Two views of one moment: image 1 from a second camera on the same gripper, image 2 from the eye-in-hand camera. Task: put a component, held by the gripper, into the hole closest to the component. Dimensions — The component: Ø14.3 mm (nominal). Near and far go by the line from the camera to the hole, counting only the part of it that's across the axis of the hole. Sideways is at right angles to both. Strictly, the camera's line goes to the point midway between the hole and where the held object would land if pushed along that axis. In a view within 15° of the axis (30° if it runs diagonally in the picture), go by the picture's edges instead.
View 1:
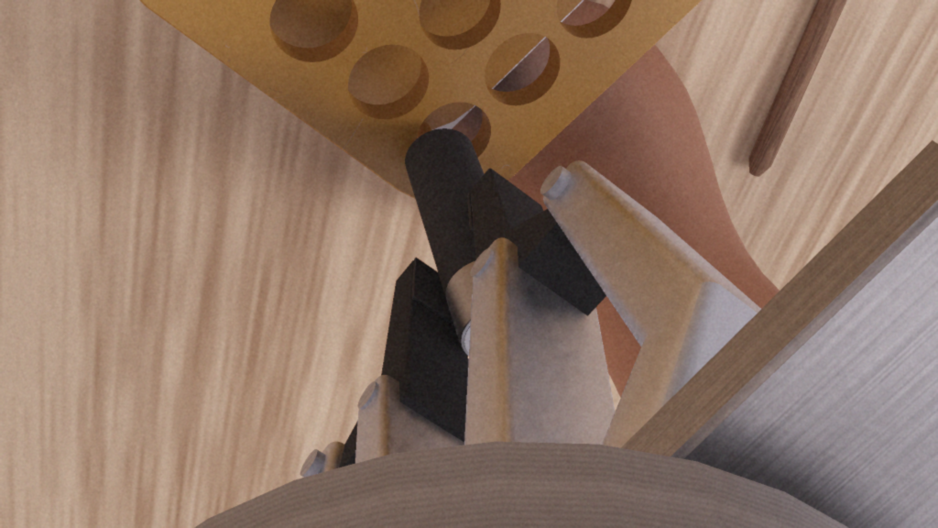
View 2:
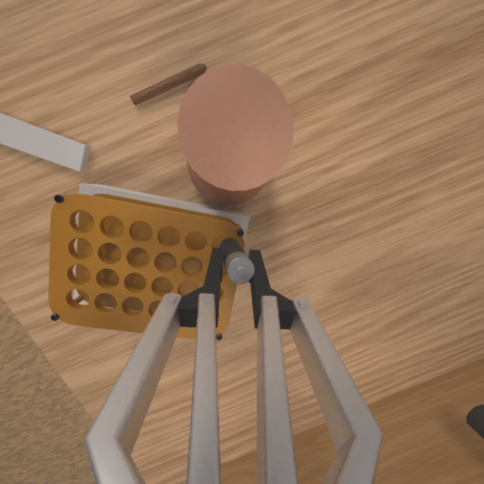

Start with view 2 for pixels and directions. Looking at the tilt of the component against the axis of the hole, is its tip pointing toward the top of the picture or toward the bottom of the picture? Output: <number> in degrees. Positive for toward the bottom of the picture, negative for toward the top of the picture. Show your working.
Tip at [229, 247]
50 mm back along its center line: [241, 271]
If it were straight, that would be at [232, 271]
The difference has a component of 0.8 px toward the bottom of the picture
At about 1.87 px/mm, that's 0.8 / 1.87 = 0.4 mm
Its back end leans asin(0.4 / 50) = 0° that way
Answer: 0
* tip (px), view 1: [439, 156]
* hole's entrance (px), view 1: [454, 136]
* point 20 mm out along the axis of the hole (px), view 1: [483, 191]
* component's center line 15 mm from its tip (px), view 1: [455, 202]
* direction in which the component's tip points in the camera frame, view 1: [-0.23, -0.67, 0.71]
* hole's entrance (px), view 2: [222, 246]
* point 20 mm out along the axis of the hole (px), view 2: [222, 253]
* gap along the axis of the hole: 0.7 mm
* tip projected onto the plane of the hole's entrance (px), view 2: [229, 247]
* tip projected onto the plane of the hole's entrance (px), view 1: [438, 154]
